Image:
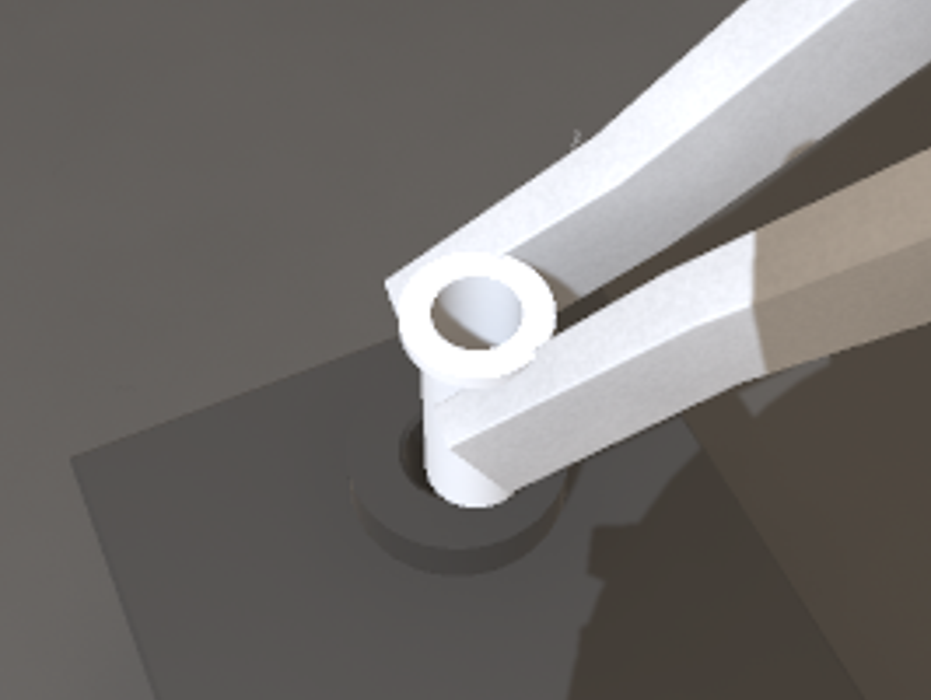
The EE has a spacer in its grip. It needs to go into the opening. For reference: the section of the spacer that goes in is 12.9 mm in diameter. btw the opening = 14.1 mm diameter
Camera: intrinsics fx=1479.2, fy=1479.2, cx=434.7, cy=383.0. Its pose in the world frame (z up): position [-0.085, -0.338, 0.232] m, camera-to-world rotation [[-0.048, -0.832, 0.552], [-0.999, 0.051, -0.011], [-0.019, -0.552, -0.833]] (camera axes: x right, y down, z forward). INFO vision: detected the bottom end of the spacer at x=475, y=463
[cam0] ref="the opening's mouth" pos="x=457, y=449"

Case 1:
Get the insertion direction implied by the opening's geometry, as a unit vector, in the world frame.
[0.00, 0.00, -1.00]
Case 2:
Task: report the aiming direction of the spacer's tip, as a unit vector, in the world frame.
[0.00, 0.00, -1.00]
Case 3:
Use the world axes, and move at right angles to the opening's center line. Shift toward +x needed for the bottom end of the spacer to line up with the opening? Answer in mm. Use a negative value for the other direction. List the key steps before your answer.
Move to the right ≈ -2.4 mm, along [-0.06, -1.00, 0.00]
Move away from the viewer ≈ 4.6 mm, along [1.00, -0.06, 0.00]
x: -2.4 × -0.06 + 4.6 × 1.0 = 4.7 mm
Final answer: 4.7
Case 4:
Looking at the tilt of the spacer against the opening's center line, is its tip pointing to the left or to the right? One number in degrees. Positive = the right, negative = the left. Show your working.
Tip at x=475, y=463
30 mm back along its center line: x=476, y=327
If it were straight, that would be at x=476, y=327
The difference has a component of 0.0 px to the right
At about 8.94 px/mm, that's 0.0 / 8.94 = 0.0 mm
Its back end leans asin(0.0 / 30) = 0° that way
Final answer: 0
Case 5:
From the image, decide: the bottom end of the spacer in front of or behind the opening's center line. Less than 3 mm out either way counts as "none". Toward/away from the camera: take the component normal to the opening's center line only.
in front
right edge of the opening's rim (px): x=510, y=449
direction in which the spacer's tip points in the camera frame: [0.02, 0.55, 0.83]
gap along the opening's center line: 4.0 mm
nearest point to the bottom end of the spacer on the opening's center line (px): x=457, y=433
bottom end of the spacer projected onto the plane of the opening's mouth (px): x=475, y=479
